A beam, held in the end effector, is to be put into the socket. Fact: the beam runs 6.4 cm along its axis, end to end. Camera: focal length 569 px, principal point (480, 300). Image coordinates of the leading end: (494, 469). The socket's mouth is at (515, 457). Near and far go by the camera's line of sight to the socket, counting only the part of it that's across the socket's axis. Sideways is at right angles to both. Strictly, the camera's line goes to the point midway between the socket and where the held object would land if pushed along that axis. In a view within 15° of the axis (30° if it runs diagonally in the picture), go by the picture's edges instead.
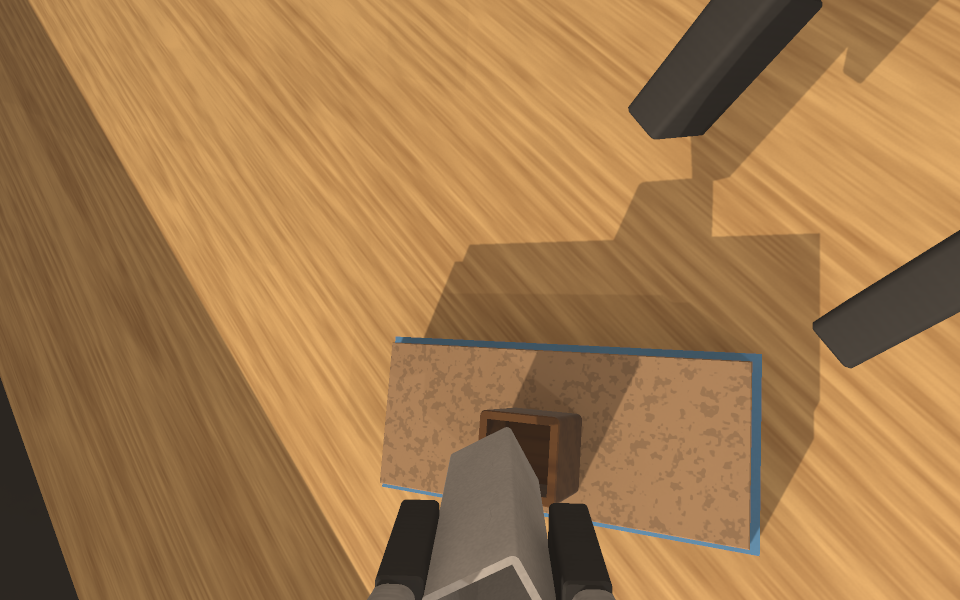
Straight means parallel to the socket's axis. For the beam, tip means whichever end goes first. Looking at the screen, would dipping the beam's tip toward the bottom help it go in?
Yes

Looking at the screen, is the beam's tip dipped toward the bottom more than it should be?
No

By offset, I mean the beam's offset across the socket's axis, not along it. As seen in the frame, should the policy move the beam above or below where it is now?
Above

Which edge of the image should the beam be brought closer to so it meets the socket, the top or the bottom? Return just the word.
top

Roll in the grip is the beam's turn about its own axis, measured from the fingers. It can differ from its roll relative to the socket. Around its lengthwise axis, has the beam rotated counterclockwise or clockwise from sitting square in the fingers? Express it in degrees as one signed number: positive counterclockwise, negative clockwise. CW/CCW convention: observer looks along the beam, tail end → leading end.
28

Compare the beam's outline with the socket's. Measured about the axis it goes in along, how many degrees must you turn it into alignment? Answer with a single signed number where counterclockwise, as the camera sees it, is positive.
-28 degrees

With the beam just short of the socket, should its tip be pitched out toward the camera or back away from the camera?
Out toward the camera

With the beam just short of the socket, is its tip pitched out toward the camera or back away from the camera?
Back away from the camera
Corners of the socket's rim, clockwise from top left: (487, 418), (550, 425), (546, 497), (482, 486)
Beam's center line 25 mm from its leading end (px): (493, 512)
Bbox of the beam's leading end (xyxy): [448, 425, 540, 512]
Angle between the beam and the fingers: 0°
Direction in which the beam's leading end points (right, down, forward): [0.03, -0.14, 0.99]
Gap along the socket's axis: 17.1 mm
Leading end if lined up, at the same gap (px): (494, 463)
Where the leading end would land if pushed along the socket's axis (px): (515, 462)
